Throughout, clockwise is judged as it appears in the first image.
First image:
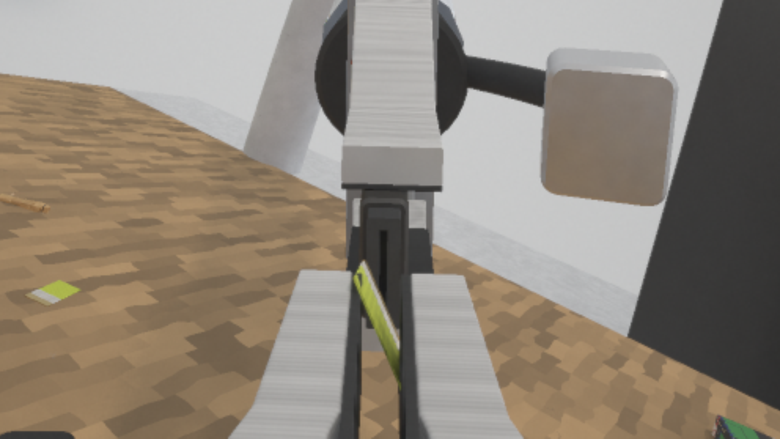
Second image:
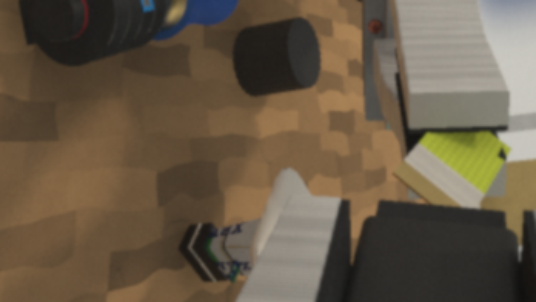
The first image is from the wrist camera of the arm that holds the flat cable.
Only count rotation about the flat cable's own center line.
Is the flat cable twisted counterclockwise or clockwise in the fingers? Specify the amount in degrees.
Counterclockwise, 26.1°

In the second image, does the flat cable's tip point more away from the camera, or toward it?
Toward
